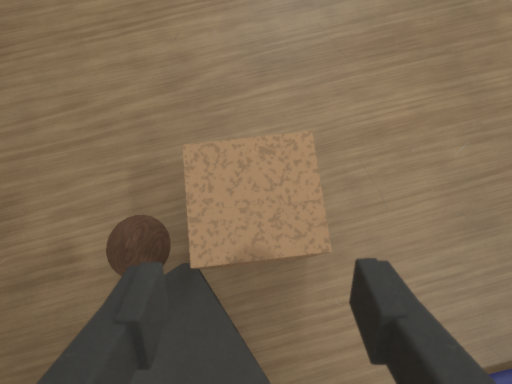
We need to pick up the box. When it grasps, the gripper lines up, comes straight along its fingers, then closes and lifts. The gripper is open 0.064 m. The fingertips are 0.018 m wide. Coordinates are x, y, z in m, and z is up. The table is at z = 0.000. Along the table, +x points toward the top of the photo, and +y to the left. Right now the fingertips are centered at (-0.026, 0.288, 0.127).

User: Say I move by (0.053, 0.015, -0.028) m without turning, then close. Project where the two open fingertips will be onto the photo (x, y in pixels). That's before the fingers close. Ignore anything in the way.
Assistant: (157, 163) and (294, 161)

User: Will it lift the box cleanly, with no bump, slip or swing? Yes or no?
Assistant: No

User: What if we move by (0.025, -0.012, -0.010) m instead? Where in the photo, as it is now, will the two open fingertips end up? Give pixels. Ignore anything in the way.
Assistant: (208, 218) and (370, 215)
